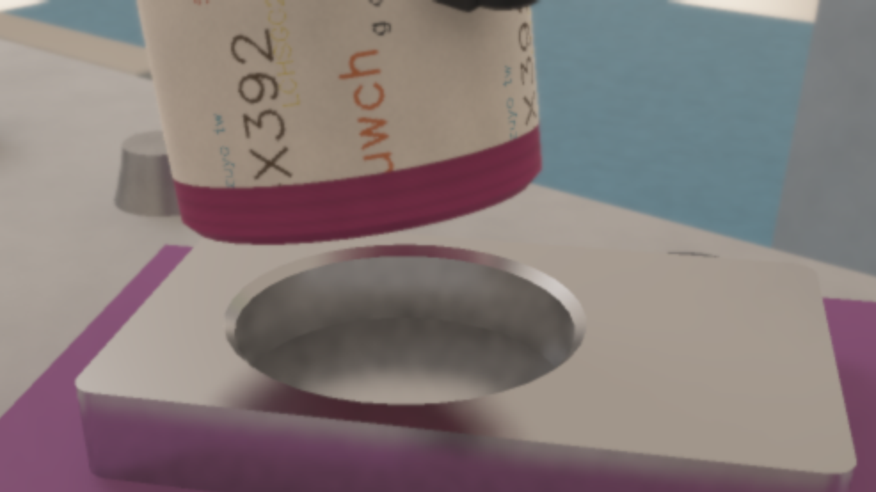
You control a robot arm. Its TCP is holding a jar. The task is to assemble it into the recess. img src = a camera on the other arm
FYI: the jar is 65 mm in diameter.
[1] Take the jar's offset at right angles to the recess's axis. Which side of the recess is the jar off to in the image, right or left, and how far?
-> Left, 8 mm
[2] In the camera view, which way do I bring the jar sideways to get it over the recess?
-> To the right
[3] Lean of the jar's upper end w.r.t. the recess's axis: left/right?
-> Left
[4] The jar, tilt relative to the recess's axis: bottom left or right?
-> Right
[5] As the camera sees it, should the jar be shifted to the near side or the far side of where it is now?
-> the far side
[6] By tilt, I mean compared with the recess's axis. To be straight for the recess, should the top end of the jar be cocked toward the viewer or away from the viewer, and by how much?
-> Toward the viewer, 9°
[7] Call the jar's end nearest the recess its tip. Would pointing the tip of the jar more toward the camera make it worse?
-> Yes
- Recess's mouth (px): x=403, y=314
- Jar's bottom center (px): x=361, y=198
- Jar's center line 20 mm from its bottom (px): x=345, y=83
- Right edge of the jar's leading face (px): x=530, y=175
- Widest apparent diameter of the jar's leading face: 340 px
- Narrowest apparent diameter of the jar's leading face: 67 px
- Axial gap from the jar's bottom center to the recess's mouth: 27 mm
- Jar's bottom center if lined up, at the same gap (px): x=405, y=182
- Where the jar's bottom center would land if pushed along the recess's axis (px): x=363, y=332
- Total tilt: 12°
